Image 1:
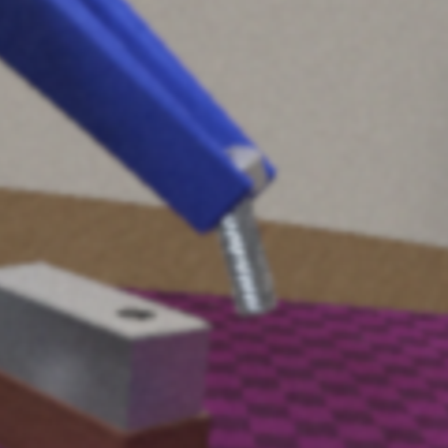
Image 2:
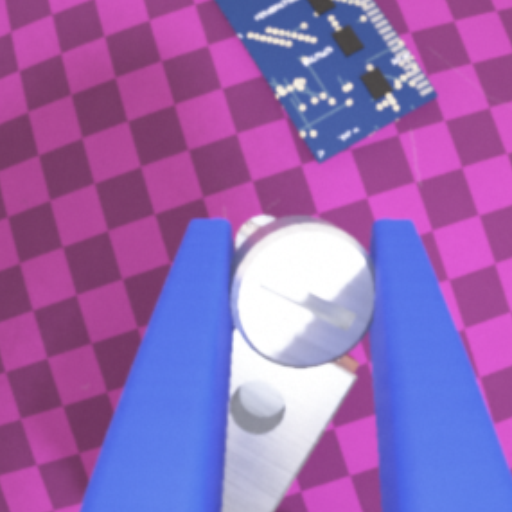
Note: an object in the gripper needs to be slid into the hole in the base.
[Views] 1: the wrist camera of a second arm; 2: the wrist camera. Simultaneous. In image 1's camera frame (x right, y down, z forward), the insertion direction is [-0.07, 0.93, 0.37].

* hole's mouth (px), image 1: (136, 314)
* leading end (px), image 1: (257, 307)
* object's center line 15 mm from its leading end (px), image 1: (242, 248)
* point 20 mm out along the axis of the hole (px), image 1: (142, 233)
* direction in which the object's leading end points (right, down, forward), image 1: [0.27, 0.85, 0.45]
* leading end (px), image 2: (262, 242)
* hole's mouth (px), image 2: (257, 407)
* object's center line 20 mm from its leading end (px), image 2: (283, 269)
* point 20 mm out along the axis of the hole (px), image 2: (249, 426)
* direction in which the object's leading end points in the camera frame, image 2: [-0.21, -0.25, 0.95]
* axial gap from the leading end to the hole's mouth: 6.7 mm
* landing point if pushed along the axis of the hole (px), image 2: (264, 246)
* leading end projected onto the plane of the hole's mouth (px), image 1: (254, 334)
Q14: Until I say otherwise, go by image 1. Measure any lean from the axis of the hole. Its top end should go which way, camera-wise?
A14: Away from the camera.
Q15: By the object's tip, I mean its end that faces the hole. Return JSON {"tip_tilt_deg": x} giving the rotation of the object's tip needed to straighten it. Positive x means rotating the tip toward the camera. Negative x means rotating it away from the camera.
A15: {"tip_tilt_deg": 8}
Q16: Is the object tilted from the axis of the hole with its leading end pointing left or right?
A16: right
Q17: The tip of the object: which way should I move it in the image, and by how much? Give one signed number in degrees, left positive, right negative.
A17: 19°
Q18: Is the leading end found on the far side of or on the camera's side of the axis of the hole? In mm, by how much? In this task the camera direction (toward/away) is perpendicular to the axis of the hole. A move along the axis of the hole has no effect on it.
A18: 9.0 mm to the camera's side
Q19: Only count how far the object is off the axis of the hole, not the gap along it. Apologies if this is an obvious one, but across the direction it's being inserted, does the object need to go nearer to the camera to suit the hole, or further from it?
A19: further
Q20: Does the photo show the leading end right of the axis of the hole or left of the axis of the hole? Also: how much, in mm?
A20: 28.5 mm right
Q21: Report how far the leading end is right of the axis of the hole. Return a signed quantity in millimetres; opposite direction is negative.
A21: 28.5
